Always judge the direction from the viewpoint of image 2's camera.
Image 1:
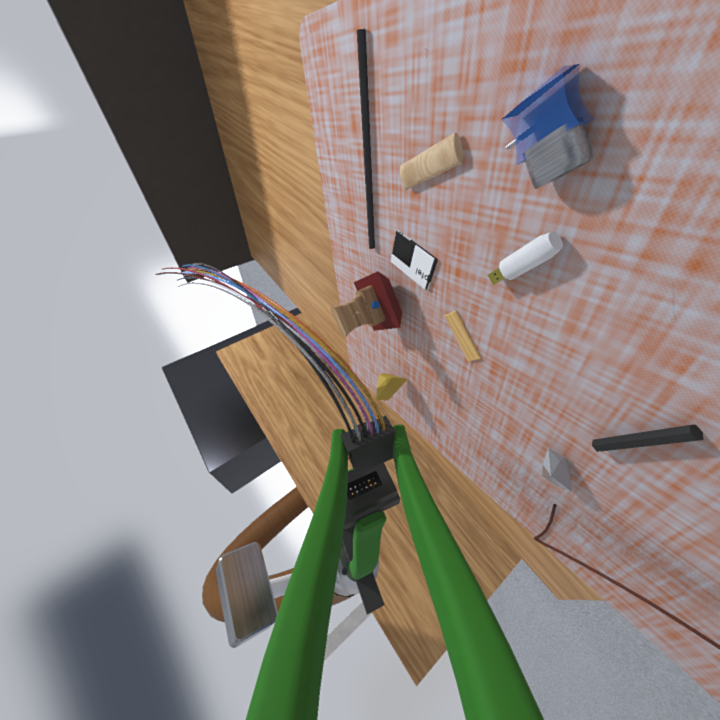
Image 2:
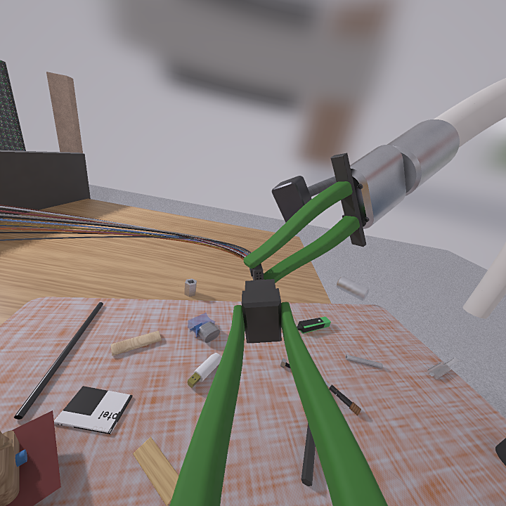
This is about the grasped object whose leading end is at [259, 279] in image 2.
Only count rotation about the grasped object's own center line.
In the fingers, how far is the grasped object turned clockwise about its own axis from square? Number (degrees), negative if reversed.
19.9

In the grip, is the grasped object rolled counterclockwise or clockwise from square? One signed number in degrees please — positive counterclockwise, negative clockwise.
-19.9
